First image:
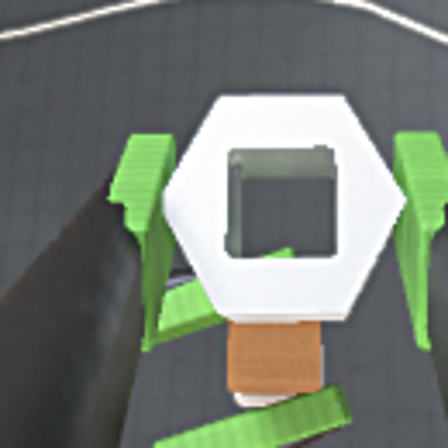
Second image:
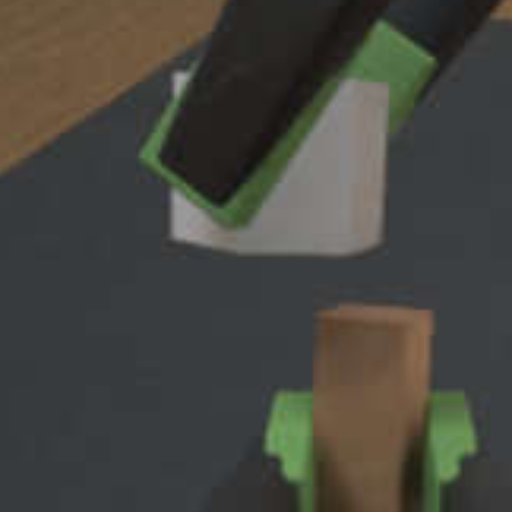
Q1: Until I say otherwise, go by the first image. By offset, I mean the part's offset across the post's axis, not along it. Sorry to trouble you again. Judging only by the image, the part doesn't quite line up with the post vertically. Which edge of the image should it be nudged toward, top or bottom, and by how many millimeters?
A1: Bottom, 15.0 mm
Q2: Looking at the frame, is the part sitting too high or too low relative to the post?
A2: Too high
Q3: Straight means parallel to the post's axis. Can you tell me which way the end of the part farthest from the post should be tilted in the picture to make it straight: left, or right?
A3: Right
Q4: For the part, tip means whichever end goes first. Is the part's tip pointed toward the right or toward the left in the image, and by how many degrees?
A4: Toward the right, 3°
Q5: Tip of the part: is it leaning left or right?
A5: Right.
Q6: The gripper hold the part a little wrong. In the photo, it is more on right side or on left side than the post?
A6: Right side
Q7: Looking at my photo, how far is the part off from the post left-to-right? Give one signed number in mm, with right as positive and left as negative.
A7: +2.1 mm
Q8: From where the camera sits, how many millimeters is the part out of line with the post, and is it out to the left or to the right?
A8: 2.1 mm, to the right
